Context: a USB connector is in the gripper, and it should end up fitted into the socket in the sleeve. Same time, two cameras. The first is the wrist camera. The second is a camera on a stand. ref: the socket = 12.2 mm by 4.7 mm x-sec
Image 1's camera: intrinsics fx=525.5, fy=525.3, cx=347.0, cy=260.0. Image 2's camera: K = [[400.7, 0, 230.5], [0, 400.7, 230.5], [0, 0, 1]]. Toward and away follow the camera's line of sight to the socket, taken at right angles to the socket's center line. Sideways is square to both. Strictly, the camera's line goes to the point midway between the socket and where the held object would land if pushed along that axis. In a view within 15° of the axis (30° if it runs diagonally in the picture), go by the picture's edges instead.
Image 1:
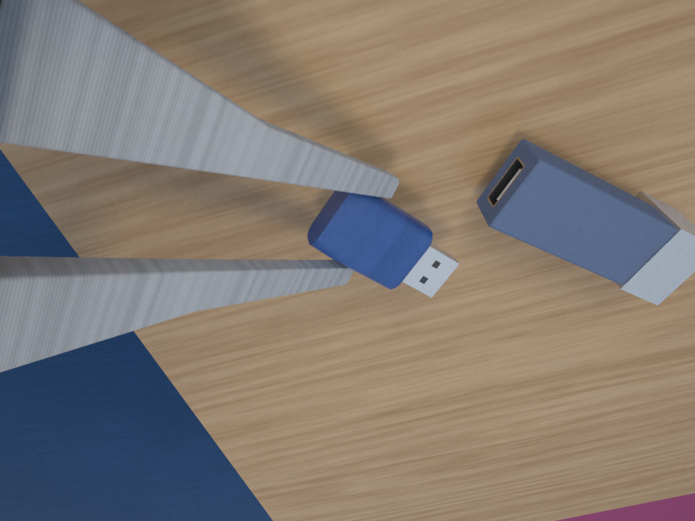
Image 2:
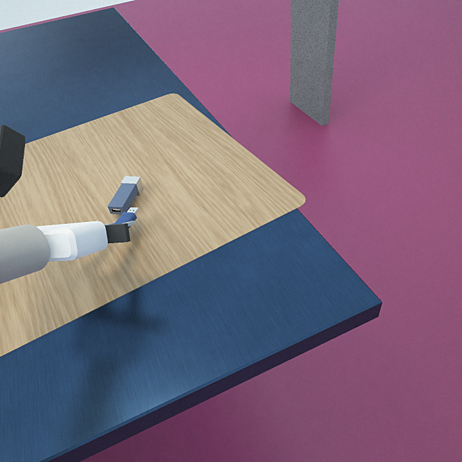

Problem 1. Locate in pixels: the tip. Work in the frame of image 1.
(443, 277)

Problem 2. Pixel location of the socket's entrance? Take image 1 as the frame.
(505, 182)

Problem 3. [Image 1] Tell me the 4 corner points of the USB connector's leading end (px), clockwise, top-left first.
(454, 256), (460, 264), (432, 298), (426, 289)

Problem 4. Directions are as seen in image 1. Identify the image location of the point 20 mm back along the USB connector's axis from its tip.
(385, 243)

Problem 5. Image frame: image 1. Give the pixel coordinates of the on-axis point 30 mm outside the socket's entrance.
(403, 133)

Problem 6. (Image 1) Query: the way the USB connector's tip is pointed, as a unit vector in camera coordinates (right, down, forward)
[0.81, 0.44, 0.40]

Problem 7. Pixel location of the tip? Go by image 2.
(135, 208)

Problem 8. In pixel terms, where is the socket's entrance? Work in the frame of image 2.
(116, 210)

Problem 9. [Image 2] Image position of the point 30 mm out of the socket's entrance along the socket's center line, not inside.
(106, 227)

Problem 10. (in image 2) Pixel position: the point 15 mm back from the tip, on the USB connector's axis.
(128, 216)

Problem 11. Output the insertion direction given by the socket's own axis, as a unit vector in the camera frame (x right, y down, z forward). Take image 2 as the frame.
[0.20, -0.70, 0.69]

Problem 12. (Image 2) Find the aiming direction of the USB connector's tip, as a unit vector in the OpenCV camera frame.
[0.35, -0.67, 0.65]

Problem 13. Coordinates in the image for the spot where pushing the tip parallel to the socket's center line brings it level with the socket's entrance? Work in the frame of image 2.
(135, 207)

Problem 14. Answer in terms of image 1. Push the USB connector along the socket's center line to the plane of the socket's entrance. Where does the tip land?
(449, 279)

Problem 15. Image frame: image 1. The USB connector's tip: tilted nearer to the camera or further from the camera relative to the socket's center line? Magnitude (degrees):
4 degrees further

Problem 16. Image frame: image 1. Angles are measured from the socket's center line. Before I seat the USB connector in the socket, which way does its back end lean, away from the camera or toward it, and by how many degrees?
Toward the camera, by 4 degrees.

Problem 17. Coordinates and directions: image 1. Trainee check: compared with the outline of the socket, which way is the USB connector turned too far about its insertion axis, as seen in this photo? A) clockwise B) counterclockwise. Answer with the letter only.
B

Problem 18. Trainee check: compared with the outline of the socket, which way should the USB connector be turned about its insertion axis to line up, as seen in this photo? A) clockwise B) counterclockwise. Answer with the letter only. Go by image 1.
A

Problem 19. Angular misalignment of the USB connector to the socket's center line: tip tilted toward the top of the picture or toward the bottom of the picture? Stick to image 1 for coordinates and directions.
Down

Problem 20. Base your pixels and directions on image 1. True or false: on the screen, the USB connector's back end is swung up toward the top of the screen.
True

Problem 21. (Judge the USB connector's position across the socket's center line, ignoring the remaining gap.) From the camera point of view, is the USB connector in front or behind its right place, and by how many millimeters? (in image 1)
Behind, 5 mm

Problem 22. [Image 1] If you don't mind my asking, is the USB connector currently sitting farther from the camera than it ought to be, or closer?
farther

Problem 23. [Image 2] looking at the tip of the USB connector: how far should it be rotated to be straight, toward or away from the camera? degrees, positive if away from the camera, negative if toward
+5°

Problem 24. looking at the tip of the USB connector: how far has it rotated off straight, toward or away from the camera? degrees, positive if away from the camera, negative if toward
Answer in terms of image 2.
-5°
